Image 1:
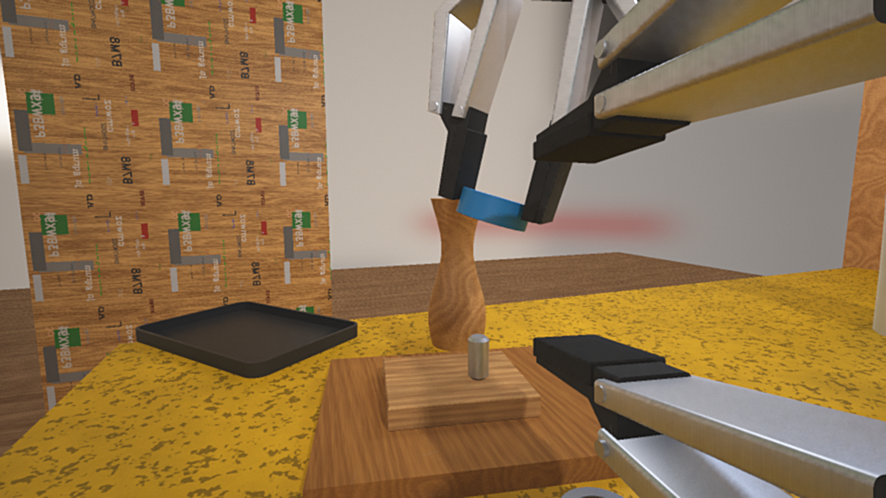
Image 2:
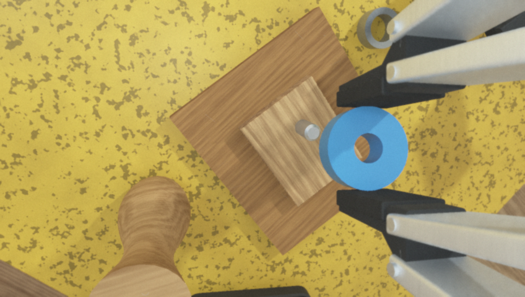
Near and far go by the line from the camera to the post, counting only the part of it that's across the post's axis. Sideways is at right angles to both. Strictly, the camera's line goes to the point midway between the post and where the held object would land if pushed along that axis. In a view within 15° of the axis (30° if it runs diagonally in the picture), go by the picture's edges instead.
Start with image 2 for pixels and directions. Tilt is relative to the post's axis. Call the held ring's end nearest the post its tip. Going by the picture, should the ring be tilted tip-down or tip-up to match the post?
tip-up
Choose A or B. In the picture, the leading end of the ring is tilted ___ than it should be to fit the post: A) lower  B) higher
A
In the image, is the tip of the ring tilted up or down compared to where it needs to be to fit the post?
down
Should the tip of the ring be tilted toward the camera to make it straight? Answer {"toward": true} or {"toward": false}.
{"toward": true}
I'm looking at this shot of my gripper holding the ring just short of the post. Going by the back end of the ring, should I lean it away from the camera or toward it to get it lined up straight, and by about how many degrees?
Away from the camera, 12°
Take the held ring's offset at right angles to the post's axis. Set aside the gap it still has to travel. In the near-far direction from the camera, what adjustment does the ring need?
Move it farther from the camera.
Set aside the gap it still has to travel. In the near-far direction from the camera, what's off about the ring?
It's too near the camera.
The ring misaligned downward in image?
No
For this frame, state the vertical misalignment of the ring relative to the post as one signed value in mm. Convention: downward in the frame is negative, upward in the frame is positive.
+3.3 mm
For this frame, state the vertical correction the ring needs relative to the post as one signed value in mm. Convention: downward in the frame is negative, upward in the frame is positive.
-3.3 mm
